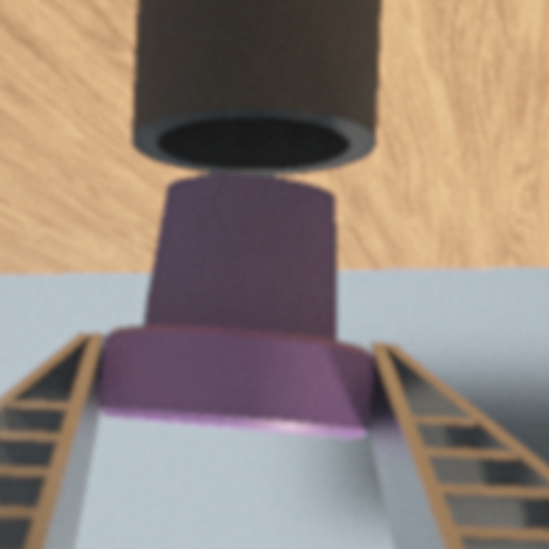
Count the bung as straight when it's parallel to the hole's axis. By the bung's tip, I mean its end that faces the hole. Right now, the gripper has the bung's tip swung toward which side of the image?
Right

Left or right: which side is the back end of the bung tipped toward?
Left

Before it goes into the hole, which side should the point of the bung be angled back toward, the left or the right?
It should be angled back toward the left.
